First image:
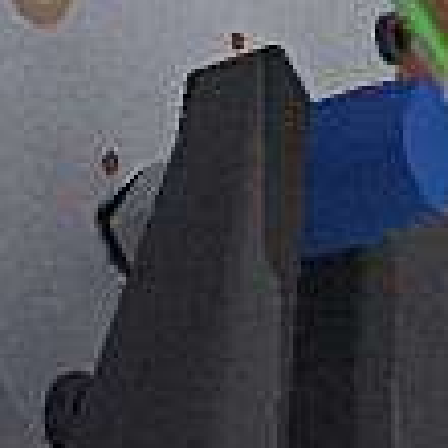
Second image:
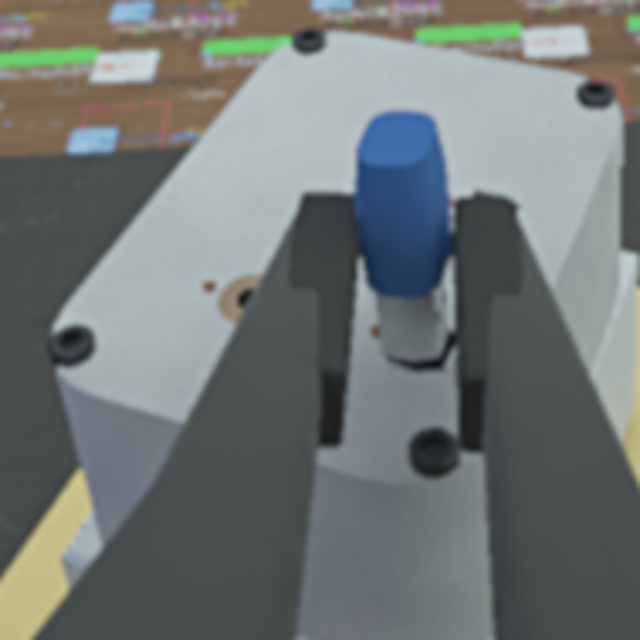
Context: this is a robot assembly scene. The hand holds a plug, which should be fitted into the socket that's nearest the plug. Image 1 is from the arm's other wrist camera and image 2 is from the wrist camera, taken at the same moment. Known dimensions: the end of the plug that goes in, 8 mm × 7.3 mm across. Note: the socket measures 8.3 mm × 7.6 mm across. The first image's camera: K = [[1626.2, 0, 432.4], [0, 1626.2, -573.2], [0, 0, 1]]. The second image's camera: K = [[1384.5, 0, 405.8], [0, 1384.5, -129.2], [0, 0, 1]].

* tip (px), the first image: [142, 228]
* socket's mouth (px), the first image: [133, 230]
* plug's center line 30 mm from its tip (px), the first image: [422, 144]
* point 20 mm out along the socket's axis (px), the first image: [311, 191]
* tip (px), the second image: [417, 339]
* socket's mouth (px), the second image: [424, 344]
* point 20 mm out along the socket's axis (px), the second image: [415, 227]
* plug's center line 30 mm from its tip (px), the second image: [397, 145]
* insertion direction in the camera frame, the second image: [0.06, 0.88, 0.47]
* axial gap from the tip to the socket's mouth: 2.0 mm
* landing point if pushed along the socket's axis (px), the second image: [418, 350]
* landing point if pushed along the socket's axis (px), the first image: [125, 232]
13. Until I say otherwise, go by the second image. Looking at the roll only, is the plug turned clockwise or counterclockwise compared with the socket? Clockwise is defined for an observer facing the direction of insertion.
counterclockwise
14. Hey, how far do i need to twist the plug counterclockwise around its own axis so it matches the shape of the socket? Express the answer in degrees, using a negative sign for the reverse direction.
-8.3
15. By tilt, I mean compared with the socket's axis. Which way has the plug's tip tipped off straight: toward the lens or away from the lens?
Toward the lens, by 4.1°.
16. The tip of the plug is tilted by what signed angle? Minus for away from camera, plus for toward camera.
+4.1°
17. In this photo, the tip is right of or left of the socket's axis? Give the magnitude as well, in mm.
left, 0.8 mm
